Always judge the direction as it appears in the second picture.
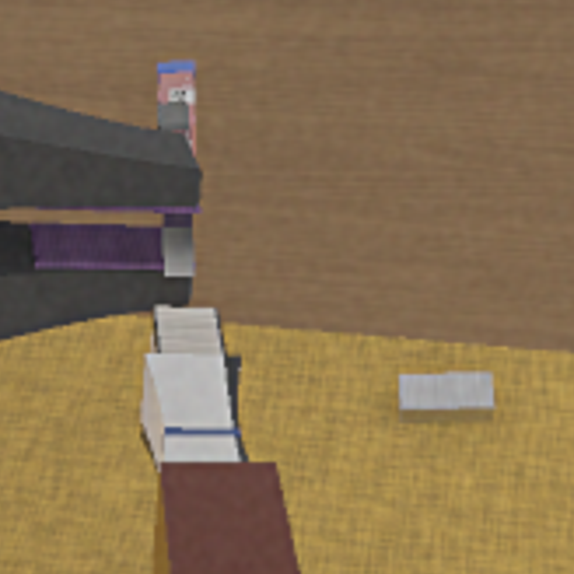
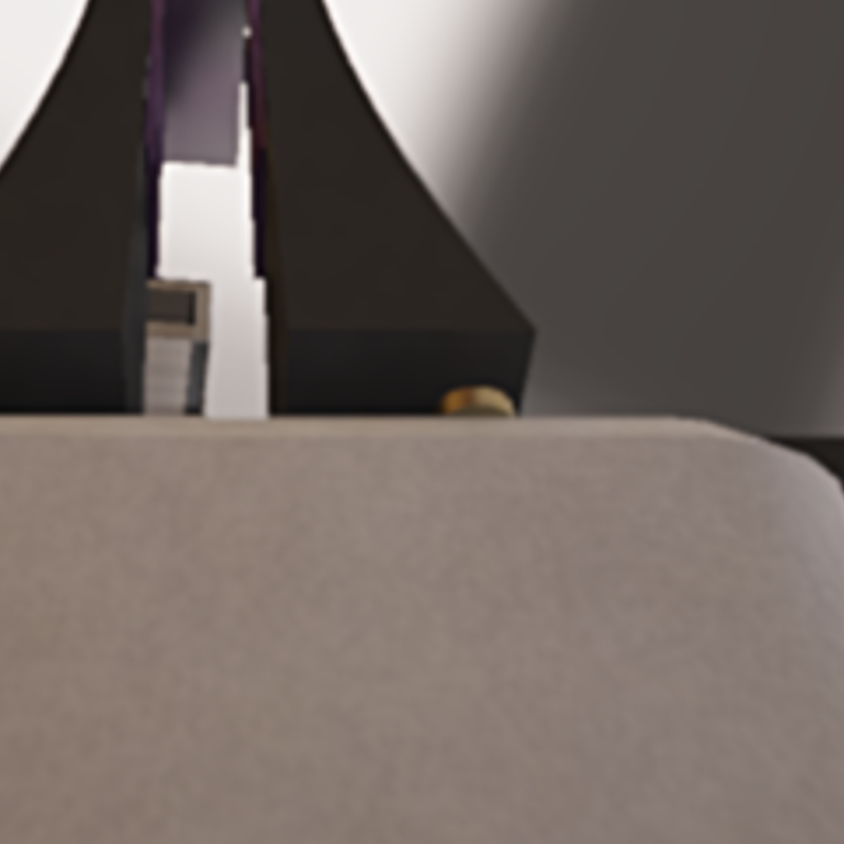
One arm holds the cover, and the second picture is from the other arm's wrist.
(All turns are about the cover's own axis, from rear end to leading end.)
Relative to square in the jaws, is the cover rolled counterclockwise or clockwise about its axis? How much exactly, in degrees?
6° counterclockwise
